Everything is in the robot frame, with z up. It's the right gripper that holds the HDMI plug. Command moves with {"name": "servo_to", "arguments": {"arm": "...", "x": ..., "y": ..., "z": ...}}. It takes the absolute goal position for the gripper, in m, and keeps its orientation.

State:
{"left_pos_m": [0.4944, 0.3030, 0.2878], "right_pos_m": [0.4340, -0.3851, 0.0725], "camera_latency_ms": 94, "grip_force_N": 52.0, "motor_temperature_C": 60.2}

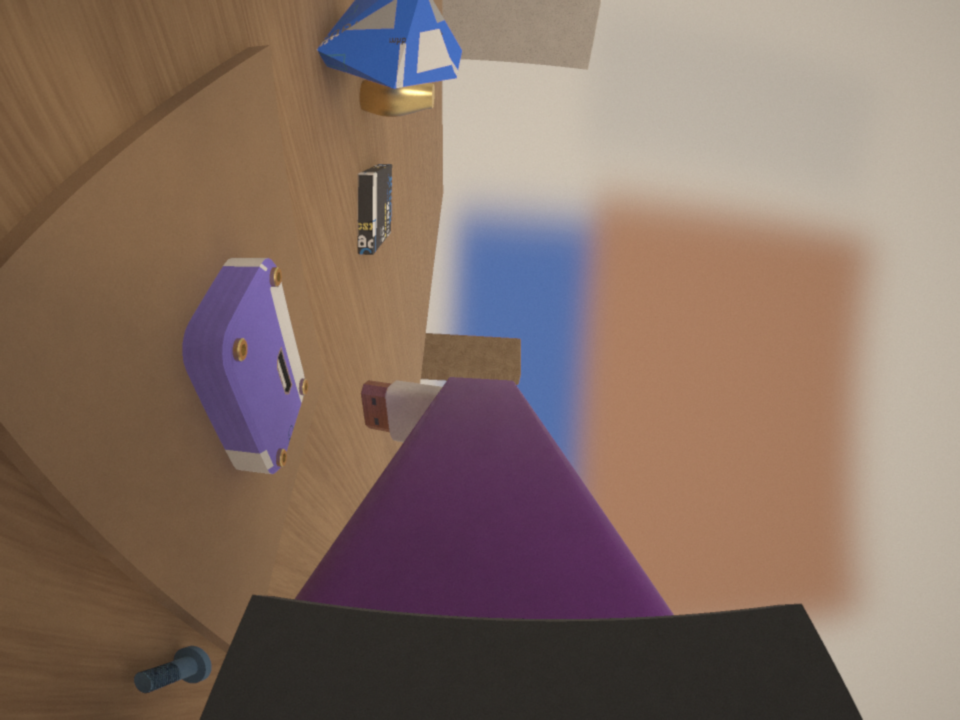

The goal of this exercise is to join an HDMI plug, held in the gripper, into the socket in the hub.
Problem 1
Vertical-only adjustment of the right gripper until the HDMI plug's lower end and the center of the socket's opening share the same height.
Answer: {"name": "servo_to", "arguments": {"arm": "right", "x": 0.4340, "y": -0.3851, "z": 0.0500}}
